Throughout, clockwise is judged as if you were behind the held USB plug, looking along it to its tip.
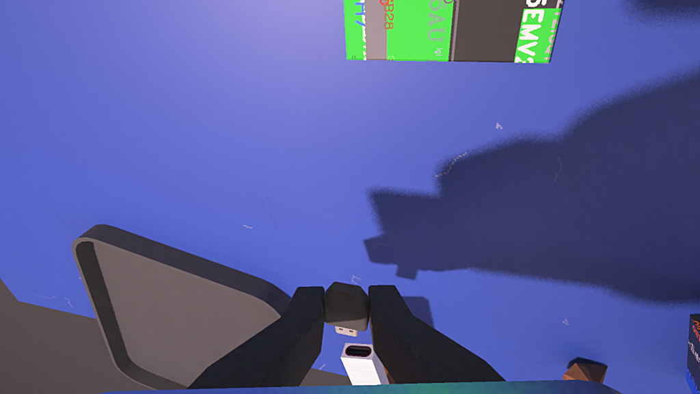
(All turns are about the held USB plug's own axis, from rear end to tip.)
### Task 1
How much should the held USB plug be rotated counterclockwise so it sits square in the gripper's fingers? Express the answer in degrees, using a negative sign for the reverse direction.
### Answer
13

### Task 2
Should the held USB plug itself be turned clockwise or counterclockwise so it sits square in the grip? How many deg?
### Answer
counterclockwise, 13 degrees
